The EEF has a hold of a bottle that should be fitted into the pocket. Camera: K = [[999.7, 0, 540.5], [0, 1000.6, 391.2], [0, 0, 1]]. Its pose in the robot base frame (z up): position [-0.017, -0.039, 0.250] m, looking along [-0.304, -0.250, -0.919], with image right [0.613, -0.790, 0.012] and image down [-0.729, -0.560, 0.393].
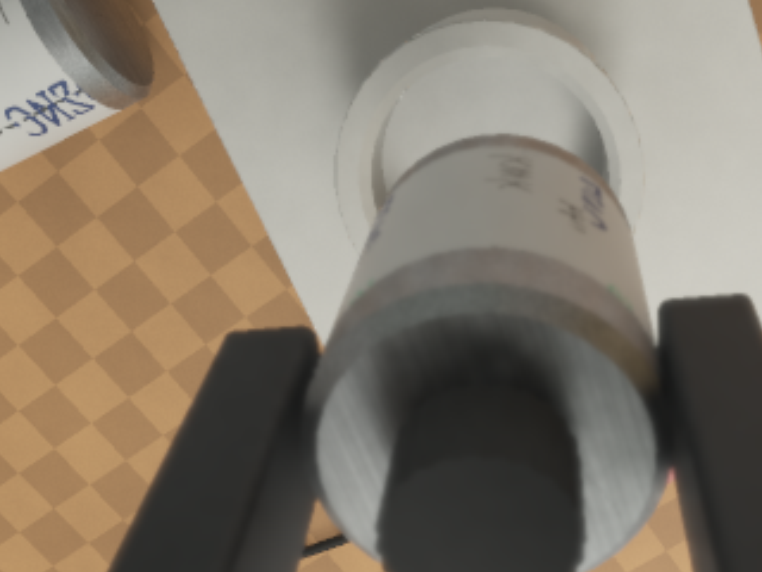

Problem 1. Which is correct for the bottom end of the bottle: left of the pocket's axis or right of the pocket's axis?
Right
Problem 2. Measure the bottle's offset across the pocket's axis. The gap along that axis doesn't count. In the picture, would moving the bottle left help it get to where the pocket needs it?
Yes
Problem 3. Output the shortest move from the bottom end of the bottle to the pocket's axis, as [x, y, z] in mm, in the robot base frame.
[-1.9, 3.1, 0.0]
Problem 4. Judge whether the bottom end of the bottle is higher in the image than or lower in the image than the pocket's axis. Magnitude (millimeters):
0 mm
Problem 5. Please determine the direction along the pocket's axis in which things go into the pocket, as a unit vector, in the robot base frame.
[0.00, 0.00, -1.00]
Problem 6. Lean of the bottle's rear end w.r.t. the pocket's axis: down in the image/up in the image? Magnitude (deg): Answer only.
Down, 7°
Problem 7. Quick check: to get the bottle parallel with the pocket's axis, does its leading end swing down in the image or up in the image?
Down
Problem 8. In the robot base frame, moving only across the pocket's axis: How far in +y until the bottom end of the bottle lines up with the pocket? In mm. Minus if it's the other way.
3
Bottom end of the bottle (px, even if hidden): [503, 259]
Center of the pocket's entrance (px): [490, 184]
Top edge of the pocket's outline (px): [487, 57]
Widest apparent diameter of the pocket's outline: 243 px
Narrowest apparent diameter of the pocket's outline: 238 px
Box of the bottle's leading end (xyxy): [386, 145, 618, 360]
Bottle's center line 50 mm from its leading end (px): [487, 460]
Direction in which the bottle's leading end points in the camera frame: [0.00, -0.51, 0.86]
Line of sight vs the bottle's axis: 23°
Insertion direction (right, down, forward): [-0.01, -0.39, 0.92]
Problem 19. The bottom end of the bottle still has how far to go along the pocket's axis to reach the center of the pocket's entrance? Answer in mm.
Unclear from nearly end-on: roughly 37 to 57 mm. A look from the side would help.
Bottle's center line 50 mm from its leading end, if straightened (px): [491, 402]
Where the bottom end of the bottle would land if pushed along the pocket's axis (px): [509, 186]
